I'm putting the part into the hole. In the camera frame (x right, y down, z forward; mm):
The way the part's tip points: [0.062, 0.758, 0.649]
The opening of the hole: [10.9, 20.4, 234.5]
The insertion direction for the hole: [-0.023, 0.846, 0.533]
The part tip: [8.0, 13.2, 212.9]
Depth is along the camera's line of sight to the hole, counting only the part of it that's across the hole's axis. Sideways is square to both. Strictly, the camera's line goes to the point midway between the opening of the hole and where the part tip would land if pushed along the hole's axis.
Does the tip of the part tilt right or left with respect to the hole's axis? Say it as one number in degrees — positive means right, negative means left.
+4
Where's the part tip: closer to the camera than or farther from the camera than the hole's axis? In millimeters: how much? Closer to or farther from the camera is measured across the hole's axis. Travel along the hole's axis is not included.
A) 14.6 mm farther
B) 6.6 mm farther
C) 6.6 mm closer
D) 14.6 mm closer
D
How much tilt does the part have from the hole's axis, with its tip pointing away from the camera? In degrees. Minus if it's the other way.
+9
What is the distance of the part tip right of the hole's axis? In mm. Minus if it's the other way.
-2.3
